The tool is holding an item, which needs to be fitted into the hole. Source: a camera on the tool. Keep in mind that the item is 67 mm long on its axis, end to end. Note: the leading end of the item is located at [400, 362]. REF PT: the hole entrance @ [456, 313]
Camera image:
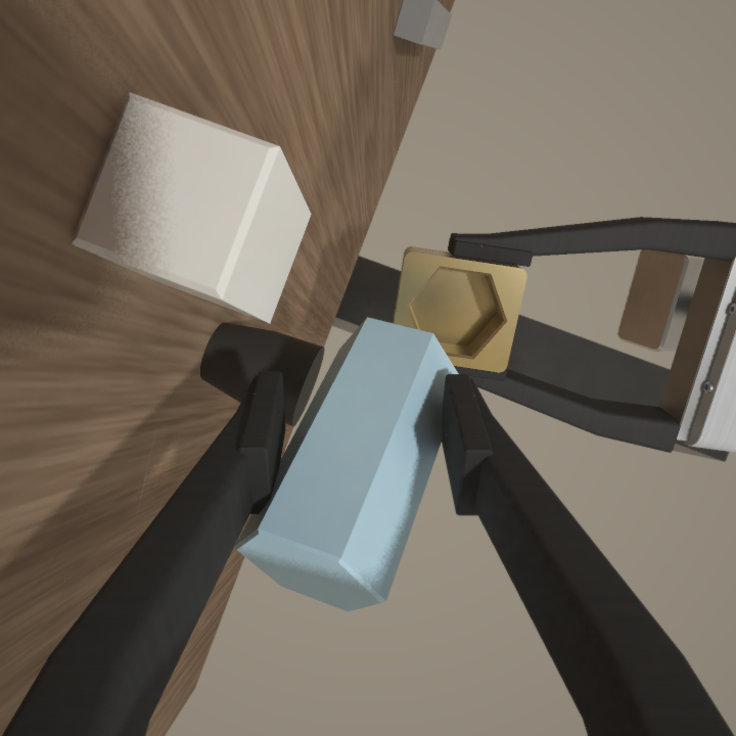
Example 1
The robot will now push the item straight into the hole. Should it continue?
No. Tilt the item's back end 18° right and 32° up in the image, pivoting on its tip. Roll it 3° clockwise, as seen from its back end. Shift the item 23 mm right and 1 mm up in the image. Then guide it straight in.

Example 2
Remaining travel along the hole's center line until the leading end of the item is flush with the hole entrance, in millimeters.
Hard to tell from nearly end-on: about 53 to 79 mm. A side view would settle it.

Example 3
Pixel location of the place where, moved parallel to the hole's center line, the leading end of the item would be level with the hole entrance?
[400, 314]
